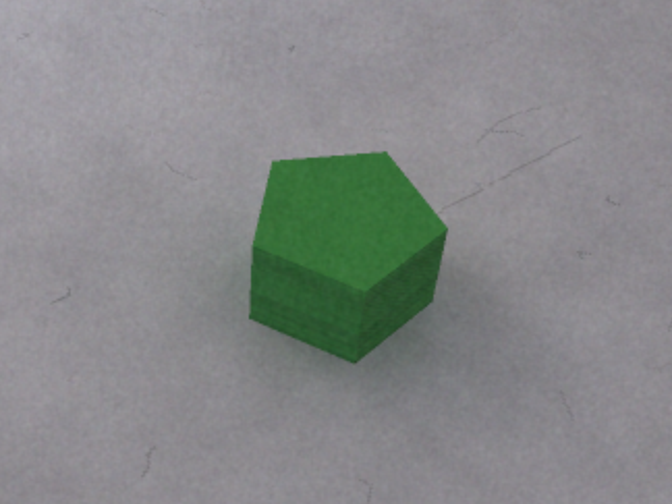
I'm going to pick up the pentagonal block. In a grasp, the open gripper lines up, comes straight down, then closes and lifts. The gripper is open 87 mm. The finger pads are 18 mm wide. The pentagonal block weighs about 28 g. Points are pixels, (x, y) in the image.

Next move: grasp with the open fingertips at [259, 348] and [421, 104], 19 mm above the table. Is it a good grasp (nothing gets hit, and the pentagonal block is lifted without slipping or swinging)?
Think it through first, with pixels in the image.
Way in: clear.
The fingers overlap it by 6 mm from their tips.
Width at the pads: 40 mm
Once gripped, the pads press on it head-on.
Weight: about 28 g
Center of mass: [340, 251], 2 mm horizontally from the middle of where it's gripped
The pads can hold that.
Answer: Yes
